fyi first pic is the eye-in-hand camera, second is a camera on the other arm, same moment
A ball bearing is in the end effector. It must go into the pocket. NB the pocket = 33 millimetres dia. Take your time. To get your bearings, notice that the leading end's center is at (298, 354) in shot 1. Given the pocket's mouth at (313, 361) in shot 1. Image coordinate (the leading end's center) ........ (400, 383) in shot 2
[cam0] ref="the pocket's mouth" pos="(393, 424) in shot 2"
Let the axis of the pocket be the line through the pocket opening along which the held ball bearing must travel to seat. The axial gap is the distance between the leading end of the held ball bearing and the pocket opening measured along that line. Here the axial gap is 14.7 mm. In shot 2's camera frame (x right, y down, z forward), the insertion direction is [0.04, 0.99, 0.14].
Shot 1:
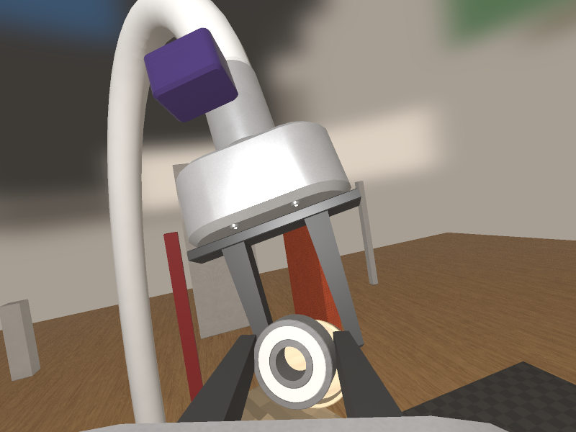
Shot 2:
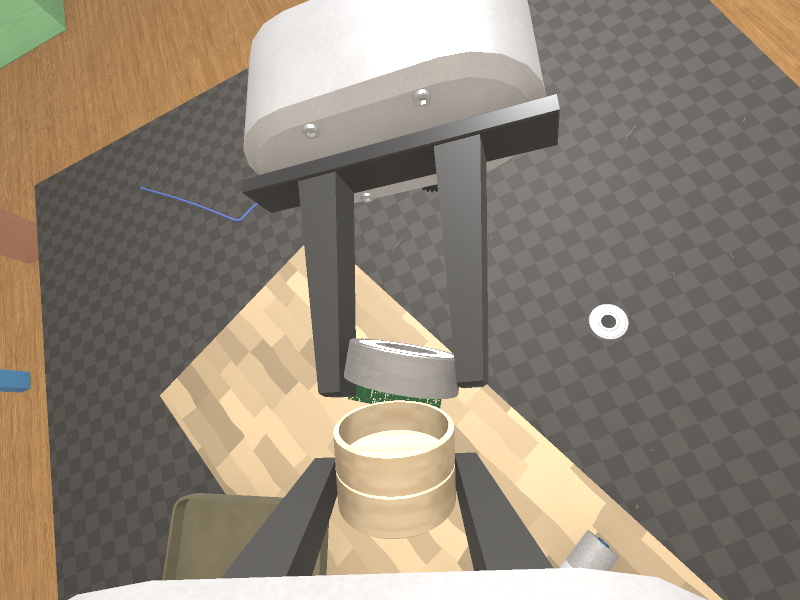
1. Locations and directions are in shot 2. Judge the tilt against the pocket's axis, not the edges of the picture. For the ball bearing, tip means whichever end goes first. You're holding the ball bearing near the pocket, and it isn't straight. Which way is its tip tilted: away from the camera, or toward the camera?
toward
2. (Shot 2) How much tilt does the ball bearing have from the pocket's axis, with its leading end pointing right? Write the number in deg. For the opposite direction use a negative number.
-11.9
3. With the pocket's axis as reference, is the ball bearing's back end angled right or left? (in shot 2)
right
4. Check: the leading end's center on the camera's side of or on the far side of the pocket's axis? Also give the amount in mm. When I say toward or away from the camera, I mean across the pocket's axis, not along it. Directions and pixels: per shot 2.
5.2 mm to the camera's side
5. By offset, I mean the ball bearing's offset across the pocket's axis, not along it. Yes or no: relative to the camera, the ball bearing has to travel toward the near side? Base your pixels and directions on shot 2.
No
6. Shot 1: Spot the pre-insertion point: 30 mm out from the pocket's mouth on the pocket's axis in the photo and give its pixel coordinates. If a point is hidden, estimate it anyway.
(302, 370)
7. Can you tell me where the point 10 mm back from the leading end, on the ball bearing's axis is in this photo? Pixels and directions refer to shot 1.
(290, 363)
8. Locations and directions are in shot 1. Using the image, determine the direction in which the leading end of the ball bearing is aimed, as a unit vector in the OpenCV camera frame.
[0.33, 0.12, 0.94]
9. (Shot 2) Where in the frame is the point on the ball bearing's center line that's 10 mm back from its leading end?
(406, 348)
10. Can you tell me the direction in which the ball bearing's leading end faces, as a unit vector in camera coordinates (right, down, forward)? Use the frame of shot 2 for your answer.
[-0.16, 0.99, -0.04]
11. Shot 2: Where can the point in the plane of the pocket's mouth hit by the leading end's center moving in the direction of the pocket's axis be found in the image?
(403, 432)
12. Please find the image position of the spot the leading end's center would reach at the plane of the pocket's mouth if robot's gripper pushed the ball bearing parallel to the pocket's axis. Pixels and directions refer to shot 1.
(303, 351)
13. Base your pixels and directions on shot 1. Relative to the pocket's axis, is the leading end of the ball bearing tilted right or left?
right
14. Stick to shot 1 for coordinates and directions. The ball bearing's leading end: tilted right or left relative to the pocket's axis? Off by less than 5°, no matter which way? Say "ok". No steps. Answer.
right
